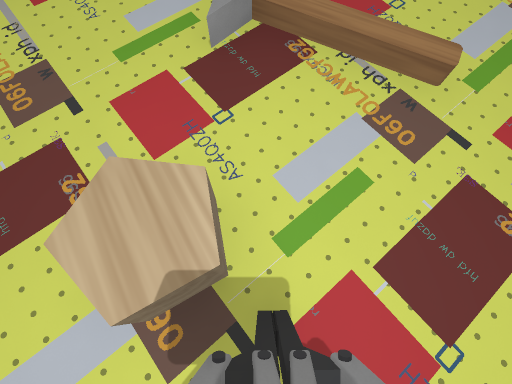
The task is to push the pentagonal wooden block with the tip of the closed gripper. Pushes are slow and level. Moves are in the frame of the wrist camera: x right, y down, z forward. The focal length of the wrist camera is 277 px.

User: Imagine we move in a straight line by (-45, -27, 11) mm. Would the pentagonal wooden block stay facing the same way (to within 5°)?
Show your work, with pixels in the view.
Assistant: The push goes from (272, 321) to (185, 259).
In the view, it goes mostly left.
The center of mass is at (154, 237). Projected to the push's height, it's at (163, 243).
The push's line passes through the center of mass.
Pushing left, through the center of mass, slides it with almost no turn.
Answer: Yes
